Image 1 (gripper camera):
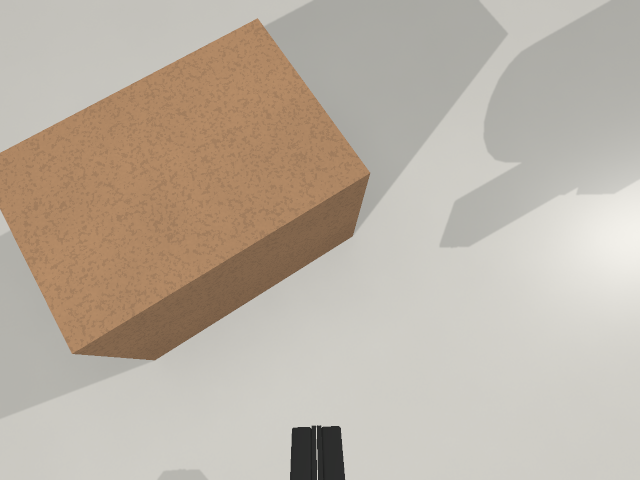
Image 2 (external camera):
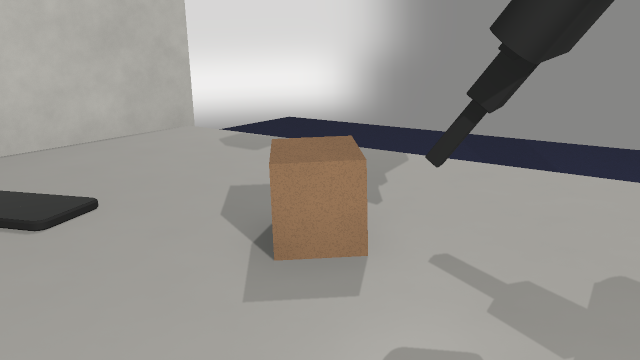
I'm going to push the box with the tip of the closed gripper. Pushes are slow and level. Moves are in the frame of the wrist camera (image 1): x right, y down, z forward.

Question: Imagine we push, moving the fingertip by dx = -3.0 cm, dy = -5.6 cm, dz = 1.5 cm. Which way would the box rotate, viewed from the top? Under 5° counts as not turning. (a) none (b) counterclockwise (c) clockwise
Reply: a
